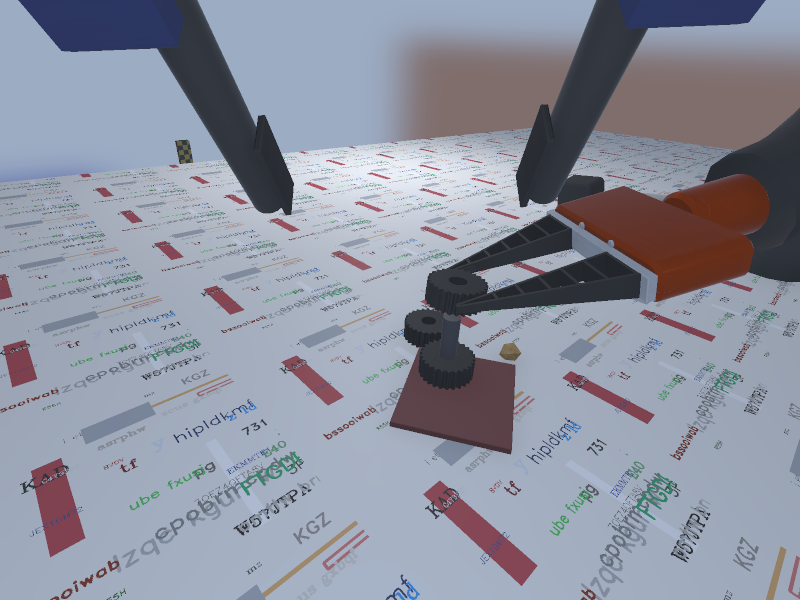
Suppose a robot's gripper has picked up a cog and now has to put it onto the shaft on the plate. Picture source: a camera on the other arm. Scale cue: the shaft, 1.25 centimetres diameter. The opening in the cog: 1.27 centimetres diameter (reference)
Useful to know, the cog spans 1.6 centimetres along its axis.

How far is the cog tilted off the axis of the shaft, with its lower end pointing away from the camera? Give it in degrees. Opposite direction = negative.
-1
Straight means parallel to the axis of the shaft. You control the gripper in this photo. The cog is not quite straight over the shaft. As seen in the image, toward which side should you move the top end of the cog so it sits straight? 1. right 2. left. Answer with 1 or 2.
2
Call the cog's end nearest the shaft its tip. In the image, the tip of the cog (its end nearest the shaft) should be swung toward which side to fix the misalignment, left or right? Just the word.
right
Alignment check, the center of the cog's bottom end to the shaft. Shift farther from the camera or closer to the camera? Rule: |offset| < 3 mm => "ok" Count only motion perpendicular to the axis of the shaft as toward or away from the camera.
ok
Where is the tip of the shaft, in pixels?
x=452, y=316
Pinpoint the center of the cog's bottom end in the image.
x=454, y=301
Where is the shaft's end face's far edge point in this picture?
x=452, y=312
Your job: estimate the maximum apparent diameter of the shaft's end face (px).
18
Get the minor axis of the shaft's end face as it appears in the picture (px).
9
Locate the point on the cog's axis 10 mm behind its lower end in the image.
x=456, y=288
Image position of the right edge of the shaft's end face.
x=461, y=317
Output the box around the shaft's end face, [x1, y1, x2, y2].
[443, 312, 461, 321]
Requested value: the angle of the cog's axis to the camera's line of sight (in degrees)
63
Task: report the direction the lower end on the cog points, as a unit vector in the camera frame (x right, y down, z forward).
[-0.10, 0.88, 0.47]
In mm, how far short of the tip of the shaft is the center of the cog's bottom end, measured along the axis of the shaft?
11.3 mm
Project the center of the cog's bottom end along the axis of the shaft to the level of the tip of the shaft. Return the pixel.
x=452, y=315
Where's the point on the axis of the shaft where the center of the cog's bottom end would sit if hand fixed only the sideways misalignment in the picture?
x=454, y=302
